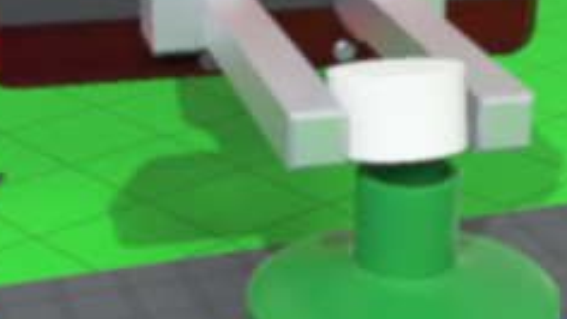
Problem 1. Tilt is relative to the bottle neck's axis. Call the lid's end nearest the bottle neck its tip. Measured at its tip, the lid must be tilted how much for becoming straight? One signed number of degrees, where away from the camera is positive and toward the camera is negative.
+10.9°

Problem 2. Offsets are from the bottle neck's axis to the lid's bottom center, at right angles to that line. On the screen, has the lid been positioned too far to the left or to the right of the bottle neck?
It has been positioned too far to the left.

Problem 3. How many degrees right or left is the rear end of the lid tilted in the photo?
4.8° left.

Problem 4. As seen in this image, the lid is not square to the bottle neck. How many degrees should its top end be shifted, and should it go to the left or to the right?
4.8 degrees, to the right

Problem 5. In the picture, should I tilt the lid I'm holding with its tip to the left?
Yes
